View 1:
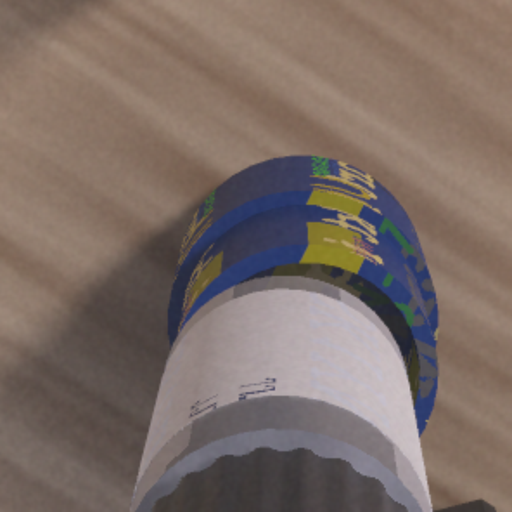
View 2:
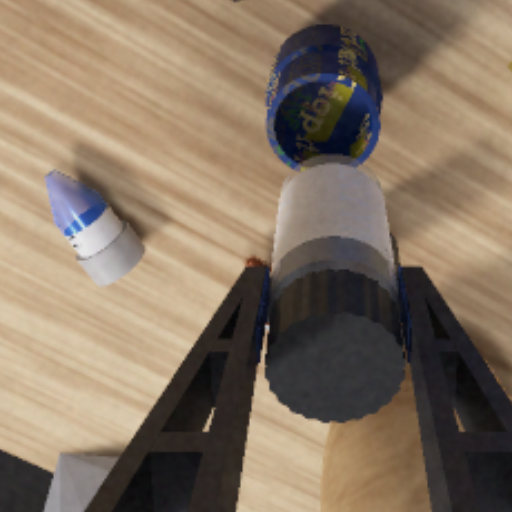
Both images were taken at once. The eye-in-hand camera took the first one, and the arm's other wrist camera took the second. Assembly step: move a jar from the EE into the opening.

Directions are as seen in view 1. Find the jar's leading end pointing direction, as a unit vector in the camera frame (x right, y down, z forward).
[0.01, -0.14, 0.99]

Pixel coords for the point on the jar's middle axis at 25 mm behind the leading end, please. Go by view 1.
(282, 482)

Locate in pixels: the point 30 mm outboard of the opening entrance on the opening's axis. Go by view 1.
(309, 470)

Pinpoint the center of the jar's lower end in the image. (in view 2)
(331, 196)

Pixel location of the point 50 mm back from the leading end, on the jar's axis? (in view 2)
(334, 332)

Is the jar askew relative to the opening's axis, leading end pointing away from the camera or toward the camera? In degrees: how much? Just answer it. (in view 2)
0°

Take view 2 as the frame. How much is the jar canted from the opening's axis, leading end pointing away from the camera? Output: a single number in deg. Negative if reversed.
0

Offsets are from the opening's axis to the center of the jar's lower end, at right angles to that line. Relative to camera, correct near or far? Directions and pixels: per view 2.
Near

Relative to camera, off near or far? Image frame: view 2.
Far

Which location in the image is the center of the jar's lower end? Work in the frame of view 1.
(285, 388)

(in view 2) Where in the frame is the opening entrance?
(323, 126)

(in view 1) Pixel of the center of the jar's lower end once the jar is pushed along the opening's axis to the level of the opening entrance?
(284, 314)

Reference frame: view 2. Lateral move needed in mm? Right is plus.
-3 mm

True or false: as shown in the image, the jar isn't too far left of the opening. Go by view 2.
True

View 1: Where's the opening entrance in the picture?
(305, 373)

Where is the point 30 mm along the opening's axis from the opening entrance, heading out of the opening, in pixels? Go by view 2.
(321, 177)

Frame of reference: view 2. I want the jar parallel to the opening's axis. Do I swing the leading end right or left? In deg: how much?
right, 1°

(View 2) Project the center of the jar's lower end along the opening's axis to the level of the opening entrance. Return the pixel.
(332, 150)

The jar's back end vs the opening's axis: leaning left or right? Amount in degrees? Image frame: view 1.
left, 1°
